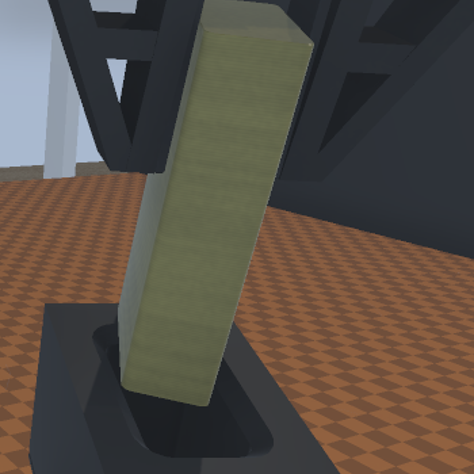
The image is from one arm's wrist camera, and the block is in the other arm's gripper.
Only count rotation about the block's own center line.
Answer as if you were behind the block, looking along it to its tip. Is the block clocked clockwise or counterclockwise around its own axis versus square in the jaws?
clockwise
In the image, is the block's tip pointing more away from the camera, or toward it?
away
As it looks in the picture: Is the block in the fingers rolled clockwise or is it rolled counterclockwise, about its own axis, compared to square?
clockwise
